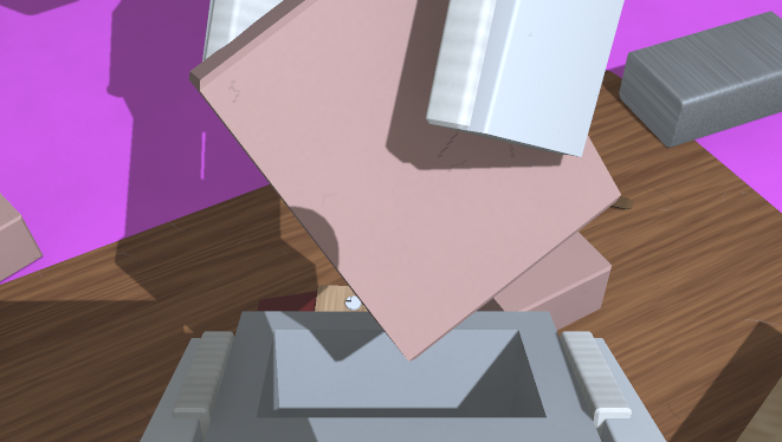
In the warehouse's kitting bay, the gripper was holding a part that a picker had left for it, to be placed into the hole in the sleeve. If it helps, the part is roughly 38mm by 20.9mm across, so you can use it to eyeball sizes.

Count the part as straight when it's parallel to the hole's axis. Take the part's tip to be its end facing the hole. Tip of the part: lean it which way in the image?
Left
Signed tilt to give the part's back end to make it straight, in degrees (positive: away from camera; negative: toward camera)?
+5.1°
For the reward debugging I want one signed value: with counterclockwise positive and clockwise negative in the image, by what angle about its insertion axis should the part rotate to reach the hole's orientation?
-18.2°
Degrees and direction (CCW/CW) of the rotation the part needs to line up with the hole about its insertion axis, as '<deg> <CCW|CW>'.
18.2 CW
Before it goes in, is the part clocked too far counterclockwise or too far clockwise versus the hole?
counterclockwise
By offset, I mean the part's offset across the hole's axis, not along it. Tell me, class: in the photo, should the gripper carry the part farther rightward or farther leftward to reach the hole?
It should carry it farther leftward.
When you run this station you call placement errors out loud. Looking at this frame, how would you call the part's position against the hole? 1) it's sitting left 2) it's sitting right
2
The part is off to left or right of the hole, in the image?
Right
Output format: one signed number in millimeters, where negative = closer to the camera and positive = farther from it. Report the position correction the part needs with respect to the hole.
-1.4
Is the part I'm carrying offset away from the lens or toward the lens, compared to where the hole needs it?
It's offset away from the lens.
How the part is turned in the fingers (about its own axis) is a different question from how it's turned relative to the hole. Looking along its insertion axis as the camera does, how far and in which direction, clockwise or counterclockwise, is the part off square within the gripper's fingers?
It's 26.0° clockwise off square in the fingers.
